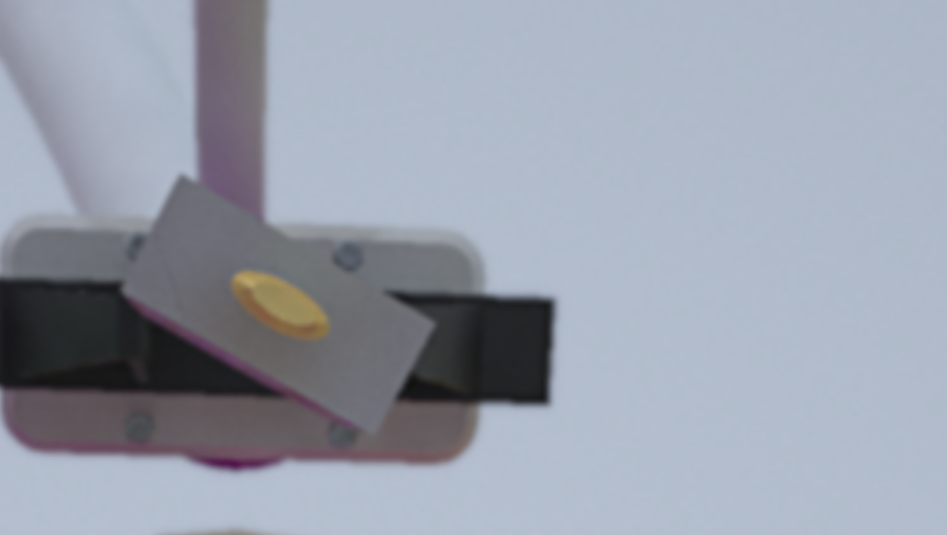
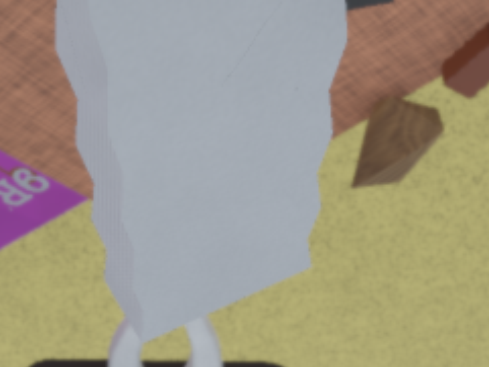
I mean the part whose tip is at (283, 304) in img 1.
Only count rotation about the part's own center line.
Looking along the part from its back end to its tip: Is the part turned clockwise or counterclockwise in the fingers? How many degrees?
Counterclockwise, 27°
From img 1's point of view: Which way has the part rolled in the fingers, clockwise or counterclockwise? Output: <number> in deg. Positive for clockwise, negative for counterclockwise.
27
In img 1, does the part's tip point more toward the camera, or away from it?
Toward
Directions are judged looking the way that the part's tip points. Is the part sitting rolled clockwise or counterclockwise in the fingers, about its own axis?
Counterclockwise
